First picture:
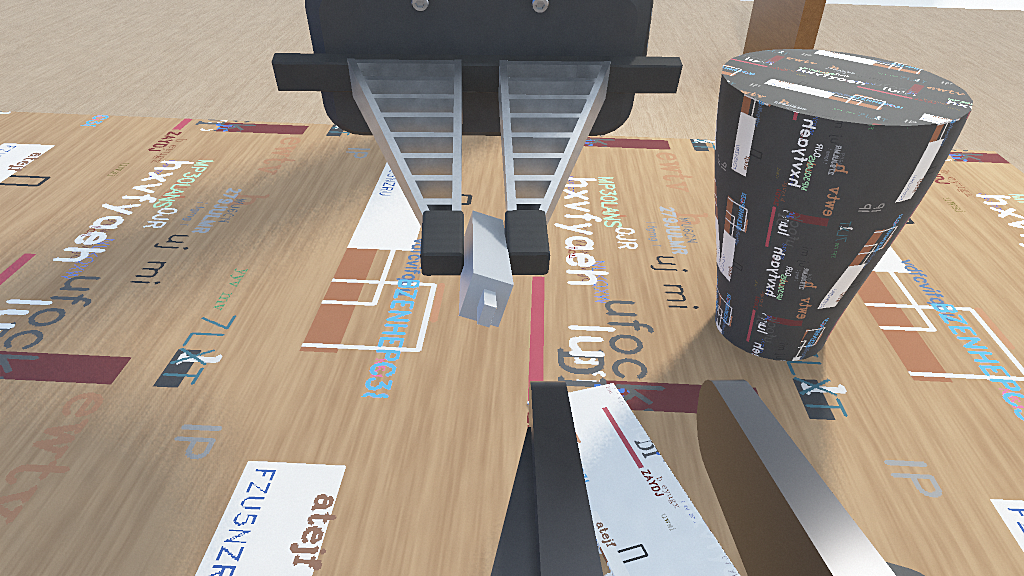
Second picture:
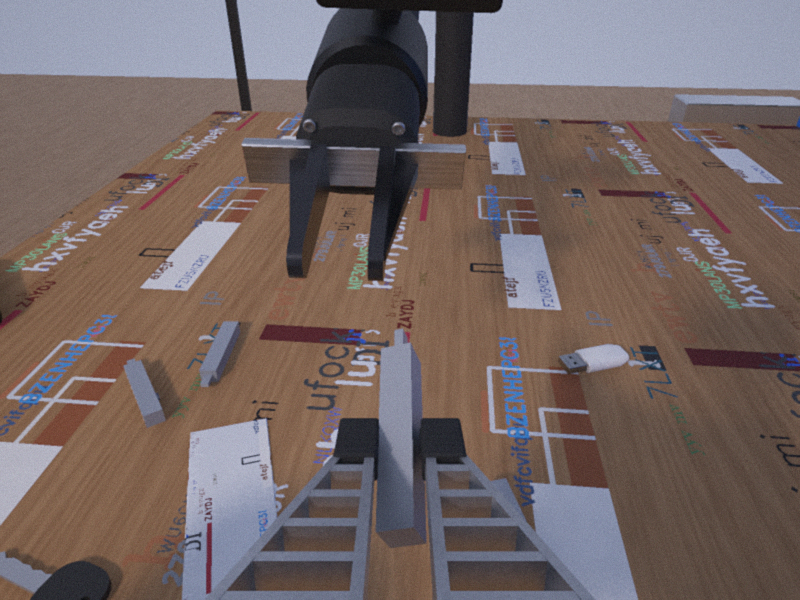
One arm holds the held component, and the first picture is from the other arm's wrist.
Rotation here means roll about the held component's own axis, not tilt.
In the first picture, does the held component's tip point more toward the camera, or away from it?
toward
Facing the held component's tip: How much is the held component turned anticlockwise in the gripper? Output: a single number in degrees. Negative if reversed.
-18
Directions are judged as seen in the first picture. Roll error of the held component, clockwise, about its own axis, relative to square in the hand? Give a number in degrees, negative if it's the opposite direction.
18
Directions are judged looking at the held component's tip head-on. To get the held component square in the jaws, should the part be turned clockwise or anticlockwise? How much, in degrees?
18° anticlockwise
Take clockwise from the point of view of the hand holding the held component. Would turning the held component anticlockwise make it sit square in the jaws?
no
